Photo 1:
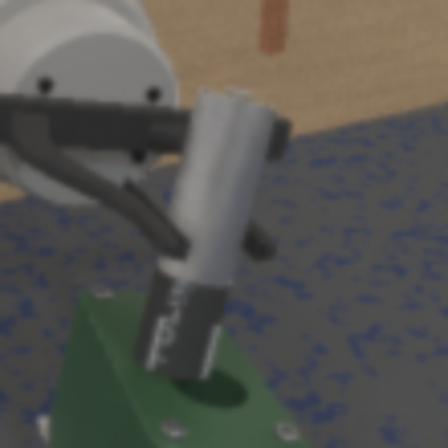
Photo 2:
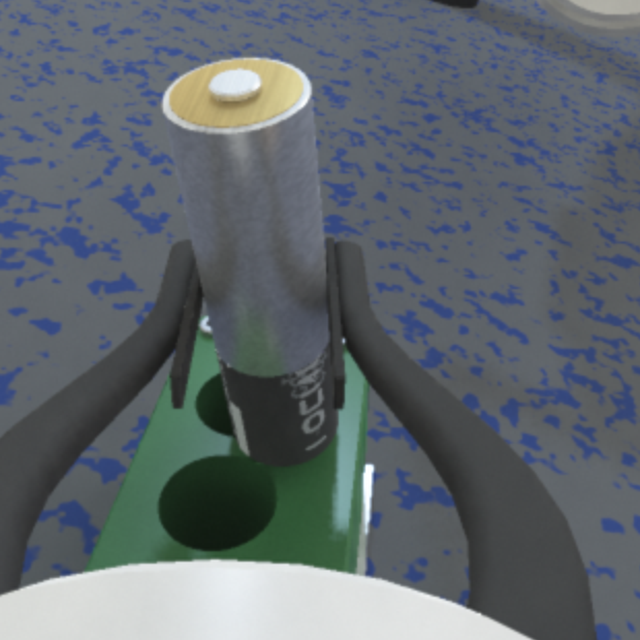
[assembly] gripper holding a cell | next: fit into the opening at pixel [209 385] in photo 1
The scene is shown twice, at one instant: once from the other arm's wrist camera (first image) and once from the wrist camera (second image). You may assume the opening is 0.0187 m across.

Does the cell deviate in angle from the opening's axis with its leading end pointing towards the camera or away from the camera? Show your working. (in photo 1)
If it were straight, the cell would be seen about 62° from end-on
It's seen about 72° from end-on
Its tail end leans 72 - 62 = 10° away from the camera, so its leading end points towards the camera
Answer: towards

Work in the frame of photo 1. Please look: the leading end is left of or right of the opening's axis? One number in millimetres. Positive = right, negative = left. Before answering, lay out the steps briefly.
Leading end at [169, 364], opening at [209, 385]
Gap along the axis ≈ 1.5 mm
Pushed straight in, it lands at [168, 369]
Its miss has a component of 43.6 px left
Scale that way ≈ 4.3 px/mm
Offset = 43.6 / 4.3 = 10.1 mm
Answer: -10.1

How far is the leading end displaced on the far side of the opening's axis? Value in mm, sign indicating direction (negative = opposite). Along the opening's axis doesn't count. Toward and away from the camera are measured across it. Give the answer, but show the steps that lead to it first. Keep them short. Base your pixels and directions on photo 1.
Photo 1: leading end at [169, 364], opening at [209, 385]
Photo 2: leading end at [286, 422], opening at [247, 399]
Let g be the gap along the axis, d the offset away from photo 1's camera, and s the offset to the right in photo 1
s ≈ -10.1 mm
In photo 1 it looks 2.0 mm out along the axis: 0.88 g + 0.47 d + 0.01 s = 2.0
In photo 2 it looks -4.3 mm out along the axis: 0.73 g - 0.51 d + 0.45 s = -4.3
Solving: g = 1.5 mm, d = 1.7 mm
Answer: +1.7
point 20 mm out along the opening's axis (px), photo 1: [231, 309]
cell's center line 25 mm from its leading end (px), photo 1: [195, 263]
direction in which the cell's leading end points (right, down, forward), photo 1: [-0.23, 0.96, 0.14]
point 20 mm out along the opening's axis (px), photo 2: [242, 311]
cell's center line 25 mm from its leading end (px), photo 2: [270, 321]
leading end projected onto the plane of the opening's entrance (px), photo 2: [286, 428]
